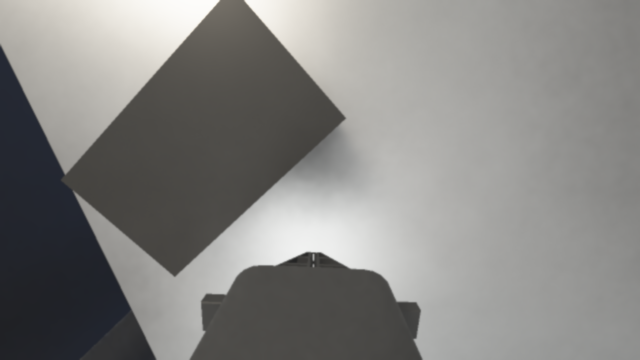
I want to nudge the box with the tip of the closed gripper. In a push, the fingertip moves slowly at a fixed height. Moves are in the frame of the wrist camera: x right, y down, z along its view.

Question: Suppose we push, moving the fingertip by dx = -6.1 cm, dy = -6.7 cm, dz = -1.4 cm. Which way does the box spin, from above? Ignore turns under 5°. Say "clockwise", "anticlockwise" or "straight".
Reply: straight

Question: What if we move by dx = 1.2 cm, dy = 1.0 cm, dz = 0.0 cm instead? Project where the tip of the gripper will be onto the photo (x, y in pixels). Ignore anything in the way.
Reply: (331, 270)

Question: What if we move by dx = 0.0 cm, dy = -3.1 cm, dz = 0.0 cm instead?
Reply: (313, 208)
